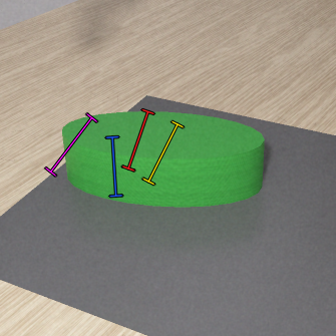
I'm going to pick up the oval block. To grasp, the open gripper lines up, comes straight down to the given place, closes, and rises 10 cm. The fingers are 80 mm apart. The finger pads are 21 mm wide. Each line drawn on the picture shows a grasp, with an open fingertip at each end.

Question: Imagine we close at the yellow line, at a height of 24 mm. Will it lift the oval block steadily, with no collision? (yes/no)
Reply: yes
